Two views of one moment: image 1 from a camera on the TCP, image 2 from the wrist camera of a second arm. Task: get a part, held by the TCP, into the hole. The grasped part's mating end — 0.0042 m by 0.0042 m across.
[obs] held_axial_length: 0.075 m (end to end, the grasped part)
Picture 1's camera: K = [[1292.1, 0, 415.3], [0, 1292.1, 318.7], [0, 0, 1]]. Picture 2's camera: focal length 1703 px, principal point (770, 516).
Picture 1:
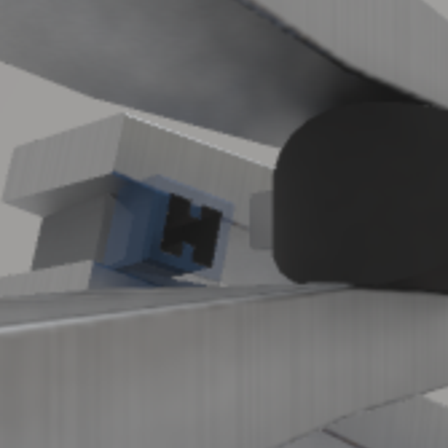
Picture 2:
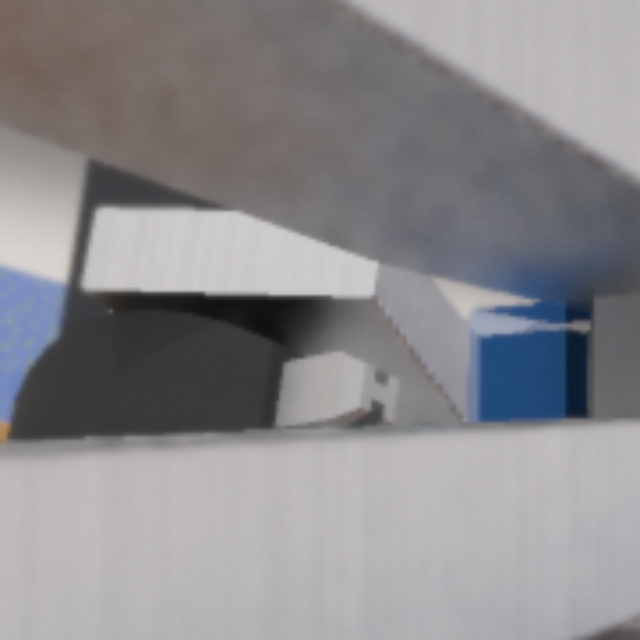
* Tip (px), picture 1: (264, 224)
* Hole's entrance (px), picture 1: (191, 230)
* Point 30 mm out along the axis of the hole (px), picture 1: (434, 158)
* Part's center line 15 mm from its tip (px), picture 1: (383, 208)
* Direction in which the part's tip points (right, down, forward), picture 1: [-0.63, 0.02, 0.78]
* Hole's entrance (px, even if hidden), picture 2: (508, 382)
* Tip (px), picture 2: (379, 393)
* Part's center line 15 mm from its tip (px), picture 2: (205, 424)
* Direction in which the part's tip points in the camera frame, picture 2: [0.85, -0.10, -0.52]
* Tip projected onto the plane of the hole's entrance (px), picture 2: (490, 386)
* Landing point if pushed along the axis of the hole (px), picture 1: (206, 241)
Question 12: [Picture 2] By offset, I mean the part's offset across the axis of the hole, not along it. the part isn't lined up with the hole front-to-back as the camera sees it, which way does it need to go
back, away from the camera
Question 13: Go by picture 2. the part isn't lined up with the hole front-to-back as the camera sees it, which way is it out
forward, toward the camera
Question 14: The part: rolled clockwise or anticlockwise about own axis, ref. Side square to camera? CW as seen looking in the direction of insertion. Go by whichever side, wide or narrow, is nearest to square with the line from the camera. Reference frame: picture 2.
Anticlockwise
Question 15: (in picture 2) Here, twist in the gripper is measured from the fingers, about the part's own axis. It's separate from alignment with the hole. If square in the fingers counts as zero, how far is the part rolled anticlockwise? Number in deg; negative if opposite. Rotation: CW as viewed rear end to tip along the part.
0
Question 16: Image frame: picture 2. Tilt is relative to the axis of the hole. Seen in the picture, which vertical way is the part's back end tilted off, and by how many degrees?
Down, 5°
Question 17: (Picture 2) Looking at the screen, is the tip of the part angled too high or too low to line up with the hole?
Too high
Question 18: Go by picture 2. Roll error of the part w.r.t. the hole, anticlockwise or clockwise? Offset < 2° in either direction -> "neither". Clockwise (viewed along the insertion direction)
Anticlockwise
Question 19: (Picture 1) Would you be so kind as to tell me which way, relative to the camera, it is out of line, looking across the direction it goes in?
Away from the camera
